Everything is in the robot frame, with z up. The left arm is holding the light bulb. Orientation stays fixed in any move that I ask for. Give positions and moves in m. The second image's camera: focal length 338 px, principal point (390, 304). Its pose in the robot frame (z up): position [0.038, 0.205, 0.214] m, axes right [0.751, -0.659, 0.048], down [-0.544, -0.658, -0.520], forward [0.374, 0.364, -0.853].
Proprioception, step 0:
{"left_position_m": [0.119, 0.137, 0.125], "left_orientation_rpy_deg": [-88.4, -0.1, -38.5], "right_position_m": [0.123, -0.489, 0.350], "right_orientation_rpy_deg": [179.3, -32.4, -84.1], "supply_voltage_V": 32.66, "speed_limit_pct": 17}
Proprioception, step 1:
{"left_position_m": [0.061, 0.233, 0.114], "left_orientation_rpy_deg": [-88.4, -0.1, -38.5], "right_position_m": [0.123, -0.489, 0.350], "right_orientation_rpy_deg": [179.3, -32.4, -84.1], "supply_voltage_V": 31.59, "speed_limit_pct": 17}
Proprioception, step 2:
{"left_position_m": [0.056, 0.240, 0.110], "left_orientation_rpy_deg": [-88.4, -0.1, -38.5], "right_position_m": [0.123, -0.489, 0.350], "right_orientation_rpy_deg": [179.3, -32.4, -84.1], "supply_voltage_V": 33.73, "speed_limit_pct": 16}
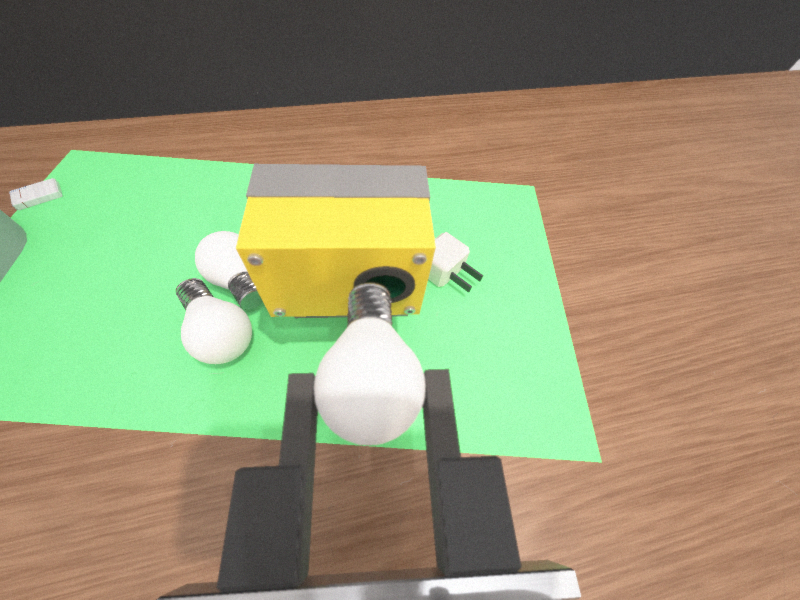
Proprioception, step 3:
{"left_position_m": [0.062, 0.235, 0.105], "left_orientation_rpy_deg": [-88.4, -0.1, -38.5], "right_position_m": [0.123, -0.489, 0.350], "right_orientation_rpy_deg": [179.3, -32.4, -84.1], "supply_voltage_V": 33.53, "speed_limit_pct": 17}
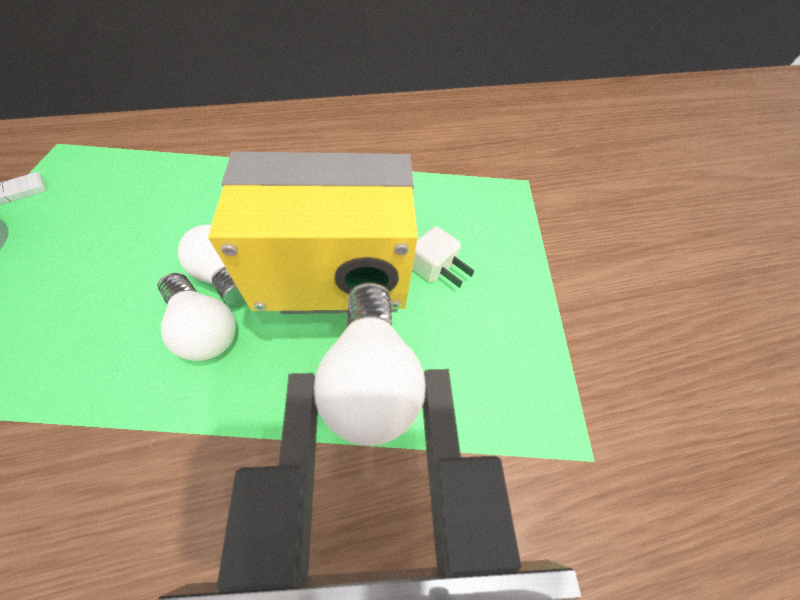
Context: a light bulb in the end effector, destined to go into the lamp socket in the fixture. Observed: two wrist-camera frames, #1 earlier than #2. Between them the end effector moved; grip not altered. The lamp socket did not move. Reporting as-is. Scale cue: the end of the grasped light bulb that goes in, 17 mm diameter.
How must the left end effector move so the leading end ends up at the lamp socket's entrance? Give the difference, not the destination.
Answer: [0.004, 0.007, 0.000]
